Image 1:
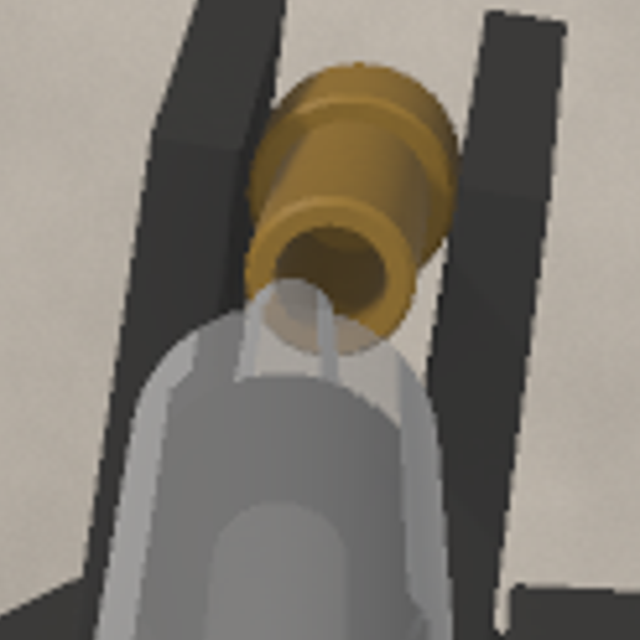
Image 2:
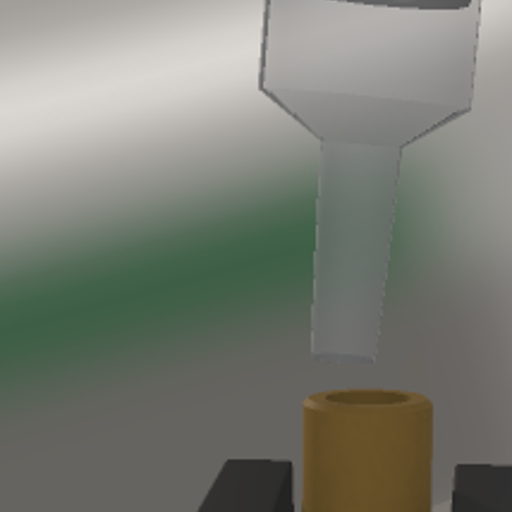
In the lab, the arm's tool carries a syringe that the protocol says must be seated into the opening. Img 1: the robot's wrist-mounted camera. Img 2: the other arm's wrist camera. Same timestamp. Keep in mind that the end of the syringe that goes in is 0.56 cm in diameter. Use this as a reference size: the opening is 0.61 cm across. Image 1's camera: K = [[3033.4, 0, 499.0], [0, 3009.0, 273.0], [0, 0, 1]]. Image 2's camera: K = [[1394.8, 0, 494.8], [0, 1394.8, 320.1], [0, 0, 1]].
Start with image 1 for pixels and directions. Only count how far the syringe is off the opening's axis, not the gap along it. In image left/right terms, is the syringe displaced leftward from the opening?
Yes
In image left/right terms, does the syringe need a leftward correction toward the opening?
No
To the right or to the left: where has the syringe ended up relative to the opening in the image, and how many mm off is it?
To the left, 1.5 mm
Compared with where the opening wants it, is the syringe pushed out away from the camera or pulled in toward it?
Pushed out
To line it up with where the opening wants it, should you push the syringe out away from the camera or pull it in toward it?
Pull in
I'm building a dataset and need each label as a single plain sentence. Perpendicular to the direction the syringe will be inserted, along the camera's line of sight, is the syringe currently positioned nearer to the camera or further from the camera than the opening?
It is positioned further from the camera.
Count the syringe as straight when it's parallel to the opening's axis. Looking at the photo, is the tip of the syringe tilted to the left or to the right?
To the left.
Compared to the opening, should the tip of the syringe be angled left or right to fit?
Right.
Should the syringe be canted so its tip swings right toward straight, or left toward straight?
Right
